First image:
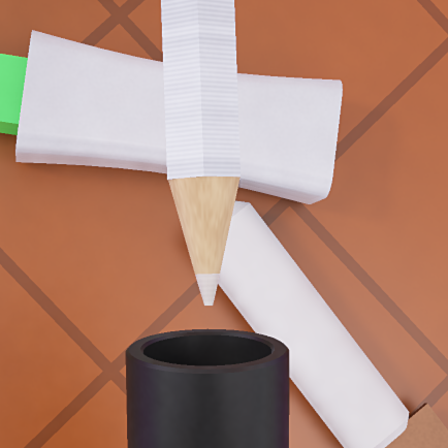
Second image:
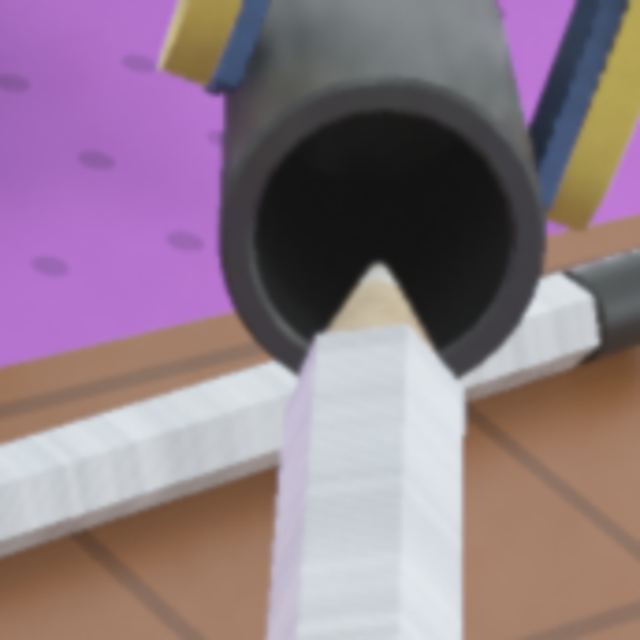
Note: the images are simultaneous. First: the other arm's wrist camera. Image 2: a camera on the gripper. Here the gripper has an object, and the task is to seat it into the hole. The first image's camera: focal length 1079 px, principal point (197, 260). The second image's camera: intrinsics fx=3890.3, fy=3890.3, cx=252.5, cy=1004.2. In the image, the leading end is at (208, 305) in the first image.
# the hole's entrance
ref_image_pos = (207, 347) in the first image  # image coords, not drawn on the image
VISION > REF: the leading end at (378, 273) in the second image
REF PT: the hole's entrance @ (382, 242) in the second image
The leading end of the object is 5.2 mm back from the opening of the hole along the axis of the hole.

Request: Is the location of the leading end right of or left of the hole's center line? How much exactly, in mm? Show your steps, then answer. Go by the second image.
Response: Leading end at (378, 273), hole at (382, 242)
Gap along the axis ≈ 5.2 mm
Pushed straight in, it lands at (376, 248)
Its miss has a component of 6.4 px left
Scale that way ≈ 16.35 px/mm
Offset = 6.4 / 16.35 = 0.4 mm
Final answer: Left, 0.4 mm
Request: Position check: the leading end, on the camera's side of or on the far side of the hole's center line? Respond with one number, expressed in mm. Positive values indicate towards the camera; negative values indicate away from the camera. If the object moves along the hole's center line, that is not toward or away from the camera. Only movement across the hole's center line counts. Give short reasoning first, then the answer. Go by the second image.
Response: The second image: leading end at (378, 273), hole at (382, 242)
The first image: leading end at (208, 305), hole at (207, 347)
Let g be the gap along the axis, d the offset away from the second image's camera, and s the offset to the right in the second image
s ≈ -0.4 mm
In the second image it looks 1.8 mm out along the axis: 0.28 g + 0.96 d = 1.8
In the first image it looks 5.2 mm out along the axis: 0.97 g + 0.23 d - 0.11 s = 5.2
Solving: g = 5.2 mm, d = 0.3 mm
Final answer: -0.3
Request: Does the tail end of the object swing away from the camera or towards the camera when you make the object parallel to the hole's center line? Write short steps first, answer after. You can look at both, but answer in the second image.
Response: Leading end at (378, 273)
30 mm back along its center line: (368, 529)
If it were straight, that would be at (391, 437)
The difference has a component of 93.0 px away from the camera
At about 17.73 px/mm, that's 93.0 / 17.73 = 5.2 mm
Its tail end leans asin(5.2 / 30) = 10° that way, so its leading end points towards the camera
Final answer: Towards
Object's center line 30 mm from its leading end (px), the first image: (199, 61)
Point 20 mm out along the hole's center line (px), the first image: (206, 185)
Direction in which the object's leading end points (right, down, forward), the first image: [0.04, 1.00, -0.01]
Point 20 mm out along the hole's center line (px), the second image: (390, 342)
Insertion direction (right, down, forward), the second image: [0.01, -0.46, 0.89]
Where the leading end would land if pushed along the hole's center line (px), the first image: (208, 346)
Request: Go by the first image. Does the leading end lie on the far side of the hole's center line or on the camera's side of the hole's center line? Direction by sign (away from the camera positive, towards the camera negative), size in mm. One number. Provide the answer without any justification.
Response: 0.5
